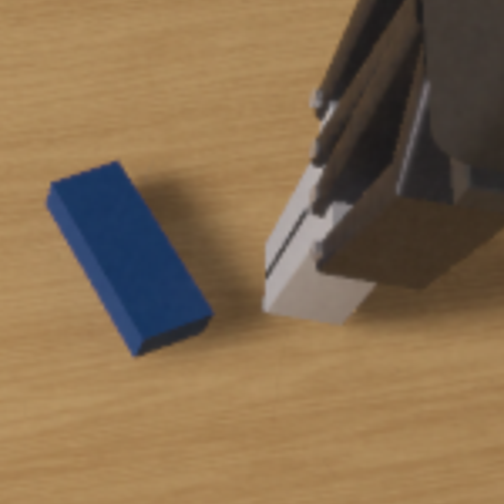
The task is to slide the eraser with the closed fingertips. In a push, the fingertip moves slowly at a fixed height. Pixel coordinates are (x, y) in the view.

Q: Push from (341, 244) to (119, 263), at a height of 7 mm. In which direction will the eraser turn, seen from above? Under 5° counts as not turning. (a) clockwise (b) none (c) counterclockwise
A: a
